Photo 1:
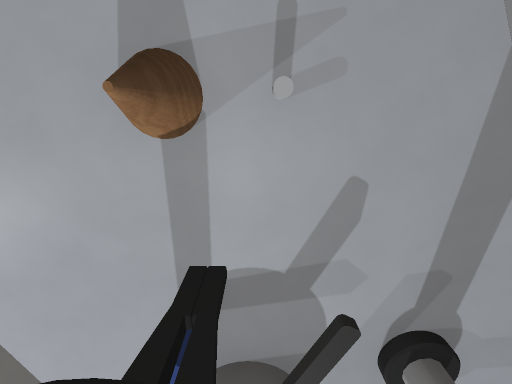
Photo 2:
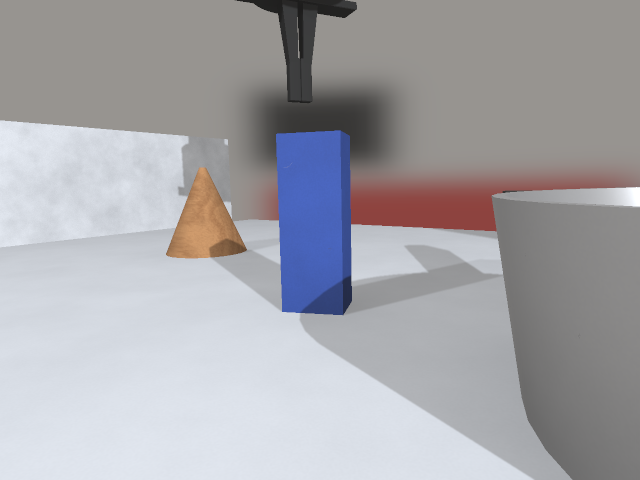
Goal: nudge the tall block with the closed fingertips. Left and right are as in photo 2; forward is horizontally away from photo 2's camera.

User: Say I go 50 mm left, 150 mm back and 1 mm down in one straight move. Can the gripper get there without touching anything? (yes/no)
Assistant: yes
